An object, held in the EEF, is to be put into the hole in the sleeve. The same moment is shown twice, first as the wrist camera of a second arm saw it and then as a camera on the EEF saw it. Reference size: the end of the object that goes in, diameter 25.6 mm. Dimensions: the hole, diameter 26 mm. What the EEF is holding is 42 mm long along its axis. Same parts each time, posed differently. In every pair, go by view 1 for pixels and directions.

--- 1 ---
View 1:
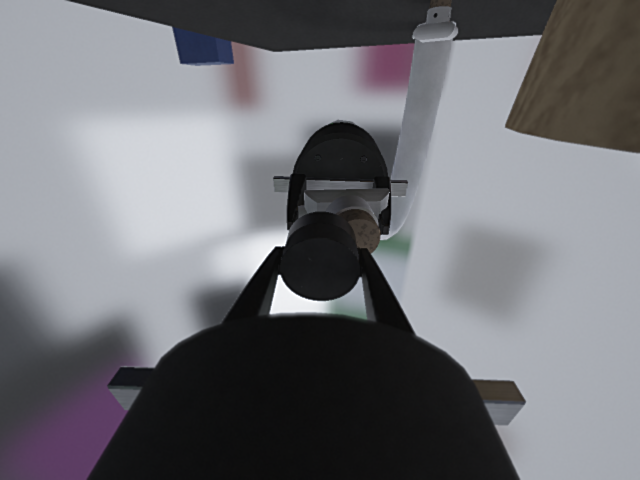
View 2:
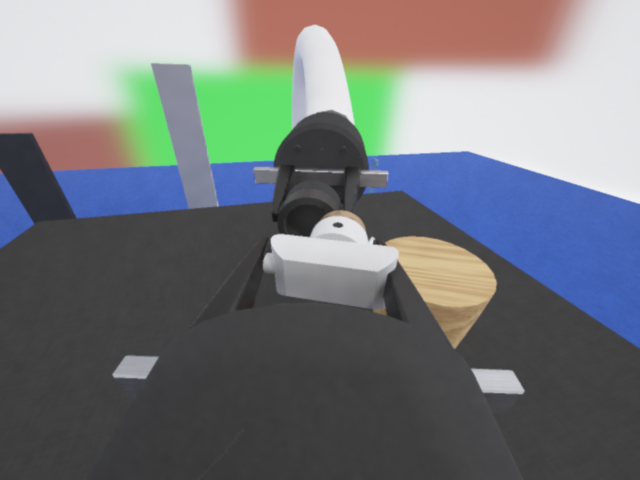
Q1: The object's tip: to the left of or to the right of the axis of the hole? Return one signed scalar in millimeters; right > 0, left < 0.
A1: 17.9
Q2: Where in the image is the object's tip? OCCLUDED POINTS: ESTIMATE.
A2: (356, 240)
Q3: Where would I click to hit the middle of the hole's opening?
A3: (321, 242)
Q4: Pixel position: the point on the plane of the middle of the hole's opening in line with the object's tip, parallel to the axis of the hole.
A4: (356, 242)
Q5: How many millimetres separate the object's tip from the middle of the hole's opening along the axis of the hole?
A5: 1.8 mm

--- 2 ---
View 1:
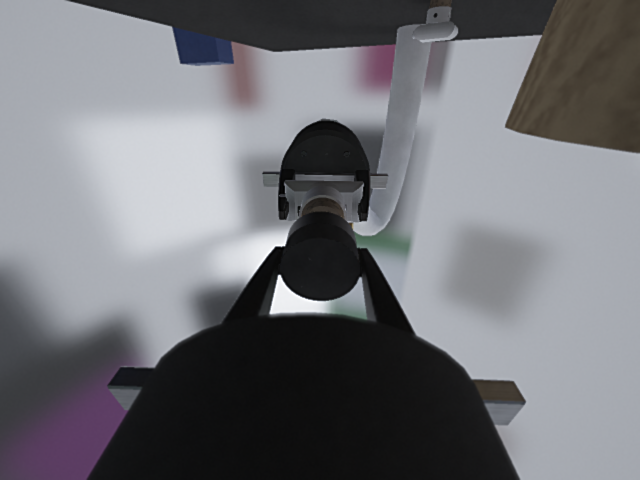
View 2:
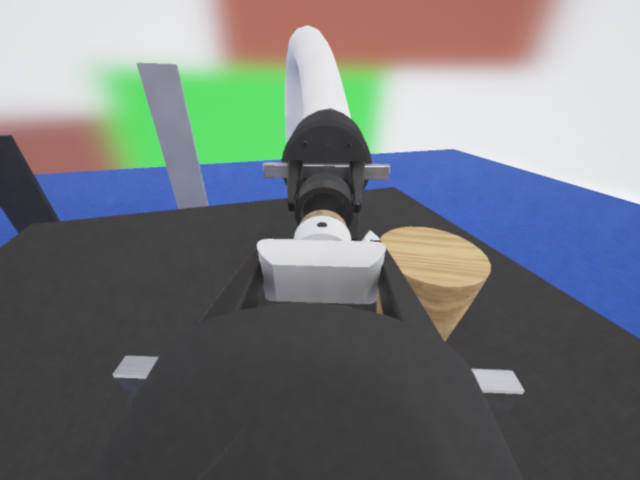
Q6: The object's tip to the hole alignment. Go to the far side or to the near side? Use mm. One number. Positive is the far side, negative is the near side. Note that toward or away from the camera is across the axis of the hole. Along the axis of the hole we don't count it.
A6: 0.0
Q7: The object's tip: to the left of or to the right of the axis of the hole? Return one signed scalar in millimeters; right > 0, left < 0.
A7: 0.0
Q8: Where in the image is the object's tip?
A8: (322, 225)
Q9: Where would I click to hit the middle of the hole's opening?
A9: (321, 242)
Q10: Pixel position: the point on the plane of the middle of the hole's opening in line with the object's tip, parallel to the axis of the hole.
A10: (321, 242)
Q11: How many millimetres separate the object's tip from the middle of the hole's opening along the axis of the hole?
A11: 17.4 mm
